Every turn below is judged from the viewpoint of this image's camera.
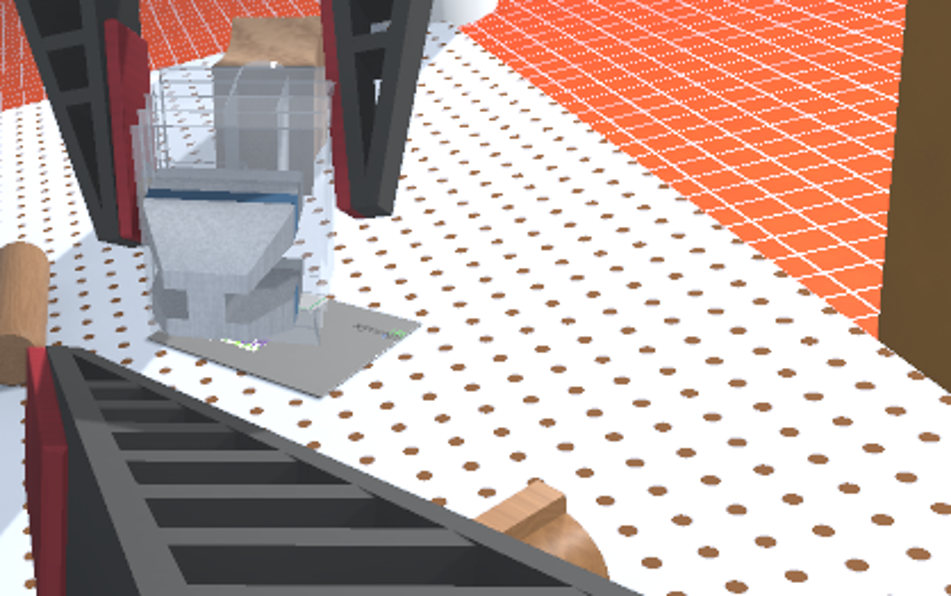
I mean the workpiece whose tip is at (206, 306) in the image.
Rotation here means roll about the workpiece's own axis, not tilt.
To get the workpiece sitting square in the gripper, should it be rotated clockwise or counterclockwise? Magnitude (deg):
Counterclockwise, 10.6°
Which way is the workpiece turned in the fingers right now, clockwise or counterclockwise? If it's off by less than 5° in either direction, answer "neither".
Clockwise
